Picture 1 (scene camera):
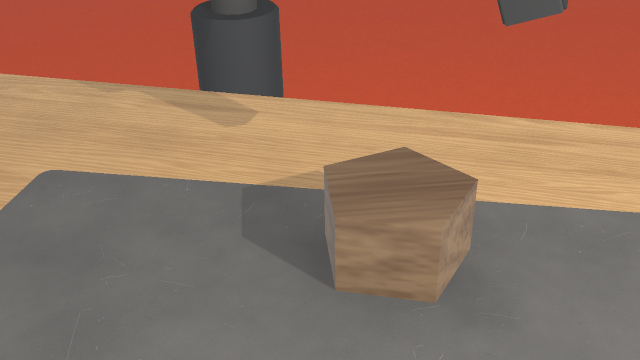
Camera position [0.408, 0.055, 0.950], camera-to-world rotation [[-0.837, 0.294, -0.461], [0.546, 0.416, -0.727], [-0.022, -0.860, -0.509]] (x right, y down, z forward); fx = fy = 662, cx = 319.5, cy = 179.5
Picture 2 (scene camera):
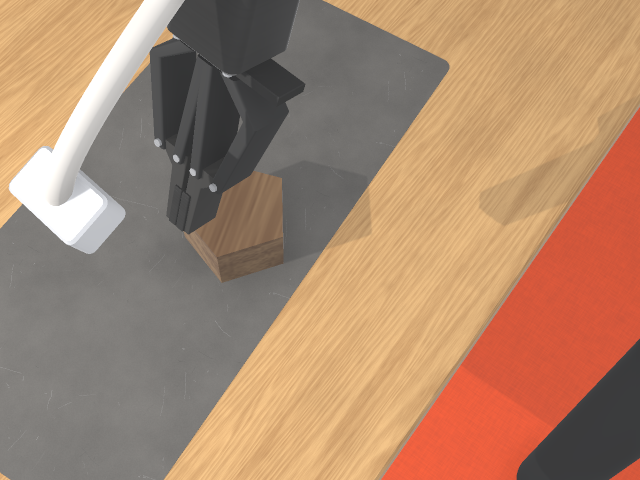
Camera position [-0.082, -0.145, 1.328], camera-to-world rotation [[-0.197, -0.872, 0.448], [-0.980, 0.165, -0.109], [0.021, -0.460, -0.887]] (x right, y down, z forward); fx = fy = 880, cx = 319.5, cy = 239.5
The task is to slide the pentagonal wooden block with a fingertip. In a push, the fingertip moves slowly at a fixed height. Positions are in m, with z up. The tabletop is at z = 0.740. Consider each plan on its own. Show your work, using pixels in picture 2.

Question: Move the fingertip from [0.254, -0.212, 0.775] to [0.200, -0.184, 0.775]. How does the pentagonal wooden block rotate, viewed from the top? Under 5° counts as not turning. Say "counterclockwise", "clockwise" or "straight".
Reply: Center of mass: [237, 222]
Path: [303, 172] to [279, 242]
Looking along the push, its line passes 0.036 m left of the center of mass.
Pushing on the left turns it clockwise.
Answer: clockwise

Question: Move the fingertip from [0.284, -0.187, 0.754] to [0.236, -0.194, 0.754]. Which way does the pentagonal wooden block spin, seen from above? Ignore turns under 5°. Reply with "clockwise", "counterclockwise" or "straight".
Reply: Center of mass: [237, 222]
Path: [263, 158] to [284, 211]
Looking along the push, its line passes 0.036 m left of the center of mass.
Pushing on the left turns it clockwise.
Answer: clockwise

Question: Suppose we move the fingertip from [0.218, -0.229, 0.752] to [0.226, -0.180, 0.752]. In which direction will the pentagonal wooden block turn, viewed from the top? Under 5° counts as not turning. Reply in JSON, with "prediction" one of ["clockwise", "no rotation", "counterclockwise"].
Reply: Center of mass: [237, 222]
Path: [335, 225] to [267, 227]
The line of the push goes through the center of mass.
That leaves almost no lever to turn it.
Answer: {"prediction": "no rotation"}

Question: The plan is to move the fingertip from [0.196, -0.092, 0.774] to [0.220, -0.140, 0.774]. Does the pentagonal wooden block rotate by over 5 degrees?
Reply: Center of mass: [237, 222]
Path: [149, 271] to [212, 229]
The line of the push goes through the center of mass.
That leaves almost no lever to turn it.
Answer: No
